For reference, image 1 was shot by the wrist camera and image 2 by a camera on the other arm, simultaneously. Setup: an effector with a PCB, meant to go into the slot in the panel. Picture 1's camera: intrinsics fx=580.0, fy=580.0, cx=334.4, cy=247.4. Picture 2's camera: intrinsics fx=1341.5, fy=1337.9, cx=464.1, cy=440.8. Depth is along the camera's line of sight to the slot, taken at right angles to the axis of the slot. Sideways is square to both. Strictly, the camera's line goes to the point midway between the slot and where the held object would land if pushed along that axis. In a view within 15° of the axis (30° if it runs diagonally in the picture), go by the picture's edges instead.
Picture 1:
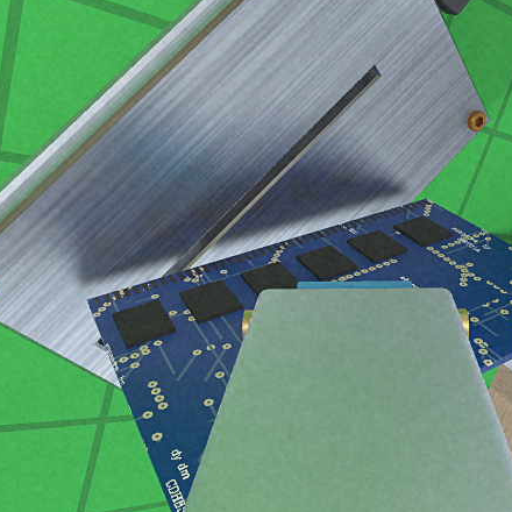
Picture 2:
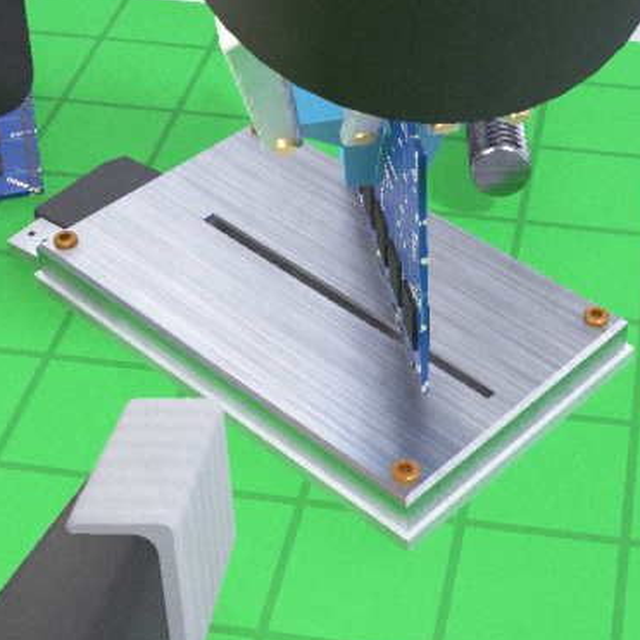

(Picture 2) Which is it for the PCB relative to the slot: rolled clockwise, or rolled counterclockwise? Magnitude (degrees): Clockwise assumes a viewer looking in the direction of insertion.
clockwise, 34°
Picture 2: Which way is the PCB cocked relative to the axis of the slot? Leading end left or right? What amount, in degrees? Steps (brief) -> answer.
Leading end at [380, 261]
20 mm back along its center line: [377, 192]
If it were straight, that would be at [377, 192]
The difference has a component of 0.0 px left
At about 4.43 px/mm, that's 0.0 / 4.43 = 0.0 mm
Its rear end leans asin(0.0 / 20) = 0° that way
Answer: 0°
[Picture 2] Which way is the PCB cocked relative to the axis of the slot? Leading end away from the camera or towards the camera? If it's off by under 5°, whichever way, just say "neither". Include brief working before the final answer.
If it were straight, the PCB would be seen about 51° from end-on
It's seen about 51° from end-on
Its rear end leans 51 - 51 = 0°
Answer: neither
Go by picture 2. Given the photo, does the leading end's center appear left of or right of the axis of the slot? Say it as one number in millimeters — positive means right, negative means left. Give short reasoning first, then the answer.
Leading end at [380, 261], slot at [341, 299]
Gap along the axis ≈ 4.0 mm
Pushed straight in, it lands at [381, 274]
Its miss has a component of 41.1 px right
Scale that way ≈ 4.24 px/mm
Offset = 41.1 / 4.24 = 9.7 mm
Answer: 9.7
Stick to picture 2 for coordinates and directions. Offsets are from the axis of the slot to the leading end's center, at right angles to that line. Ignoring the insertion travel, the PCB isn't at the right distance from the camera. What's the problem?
It's too far from the camera.
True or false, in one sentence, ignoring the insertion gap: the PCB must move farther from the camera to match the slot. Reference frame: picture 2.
False, it must not move farther from the camera.
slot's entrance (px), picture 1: [243, 205]
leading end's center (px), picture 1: [279, 244]
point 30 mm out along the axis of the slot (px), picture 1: [302, 258]
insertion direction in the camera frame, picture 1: [-0.51, -0.41, 0.75]
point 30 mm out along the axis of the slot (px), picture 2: [333, 195]
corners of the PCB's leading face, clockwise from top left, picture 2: [342, 156], [348, 155], [426, 386], [419, 387]
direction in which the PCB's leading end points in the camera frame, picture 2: [-0.01, 0.68, 0.73]
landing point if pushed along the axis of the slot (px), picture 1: [272, 237]
